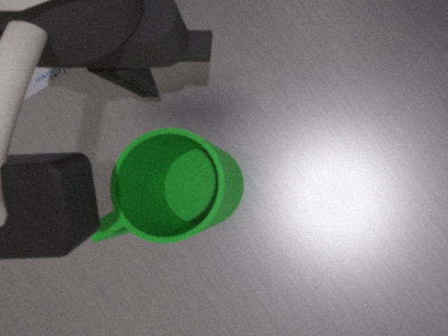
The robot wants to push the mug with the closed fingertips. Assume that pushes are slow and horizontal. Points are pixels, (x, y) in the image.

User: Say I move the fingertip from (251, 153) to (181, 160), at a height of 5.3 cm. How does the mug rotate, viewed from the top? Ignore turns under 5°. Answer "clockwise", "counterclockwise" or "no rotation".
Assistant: counterclockwise

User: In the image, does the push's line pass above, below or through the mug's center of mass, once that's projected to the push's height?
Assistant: Above it

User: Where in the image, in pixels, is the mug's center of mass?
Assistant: (183, 189)

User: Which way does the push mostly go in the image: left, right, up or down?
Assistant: left
